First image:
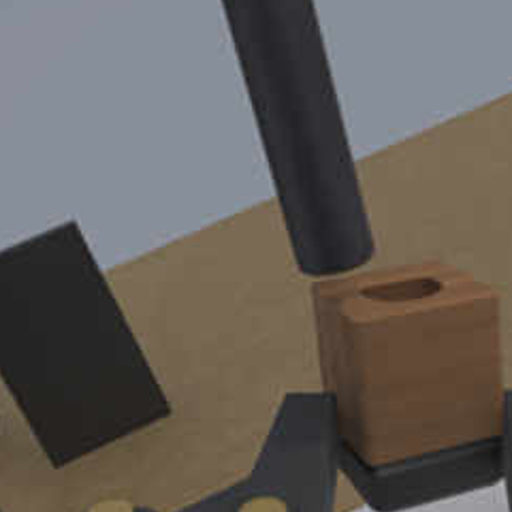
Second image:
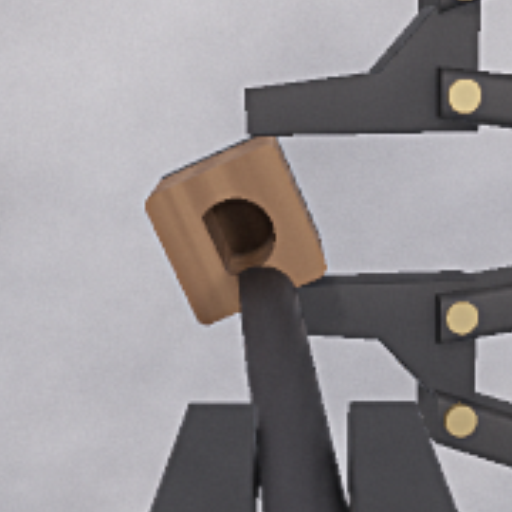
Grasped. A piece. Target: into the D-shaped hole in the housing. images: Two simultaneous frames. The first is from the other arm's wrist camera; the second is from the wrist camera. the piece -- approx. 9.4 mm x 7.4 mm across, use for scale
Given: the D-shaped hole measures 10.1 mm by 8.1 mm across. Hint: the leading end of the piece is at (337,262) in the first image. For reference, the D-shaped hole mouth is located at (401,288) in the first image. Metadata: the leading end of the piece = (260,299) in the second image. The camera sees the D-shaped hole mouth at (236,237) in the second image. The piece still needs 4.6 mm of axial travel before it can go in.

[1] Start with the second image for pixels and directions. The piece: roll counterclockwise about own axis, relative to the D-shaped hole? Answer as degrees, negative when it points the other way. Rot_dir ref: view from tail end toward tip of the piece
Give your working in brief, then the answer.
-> Across its tip, its midline runs from (235,301) to (285,297)
Matched to the D-shaped hole, that would run from (237,309) to (283,289)
So it's rolled about 20° clockwise
Answer: -20
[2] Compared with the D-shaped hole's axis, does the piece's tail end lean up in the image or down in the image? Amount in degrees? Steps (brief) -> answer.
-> Tip at (260,299)
50 mm back along its center line: (291,495)
If it were straight, that would be at (255,419)
The difference has a component of 78.5 px down in the image
At about 10.61 px/mm, that's 78.5 / 10.61 = 7.4 mm
Its tail end leans asin(7.4 / 50) = 9° that way, so its tip points up in the image
Answer: down, 9 deg
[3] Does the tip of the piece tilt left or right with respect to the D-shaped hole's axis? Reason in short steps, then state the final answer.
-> Tip at (260,299)
50 mm back along its center line: (291,495)
If it were straight, that would be at (255,419)
The difference has a component of 35.6 px right
At about 11.2 px/mm, that's 35.6 / 11.2 = 3.2 mm
Its tail end leans asin(3.2 / 50) = 4° that way, so its tip points left
Answer: left
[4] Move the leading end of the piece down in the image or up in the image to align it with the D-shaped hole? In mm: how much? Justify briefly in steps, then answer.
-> Tip at (260,299), D-shaped hole at (236,237)
Gap along the axis ≈ 4.6 mm
Pushed straight in, it lands at (260,291)
Its miss has a component of 54.5 px down in the image
Scale that way ≈ 7.61 px/mm
Offset = 54.5 / 7.61 = 7.2 mm
Answer: up, 7.2 mm
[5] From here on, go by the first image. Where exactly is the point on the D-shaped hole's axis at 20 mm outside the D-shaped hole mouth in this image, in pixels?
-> (389,123)
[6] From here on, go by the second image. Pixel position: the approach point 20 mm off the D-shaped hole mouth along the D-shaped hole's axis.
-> (231,266)
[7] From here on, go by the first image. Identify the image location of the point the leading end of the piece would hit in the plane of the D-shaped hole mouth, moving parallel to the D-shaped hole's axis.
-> (341,300)
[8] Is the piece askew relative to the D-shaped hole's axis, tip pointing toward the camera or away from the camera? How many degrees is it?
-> away, 3 deg
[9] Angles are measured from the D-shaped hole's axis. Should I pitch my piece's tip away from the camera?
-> No.
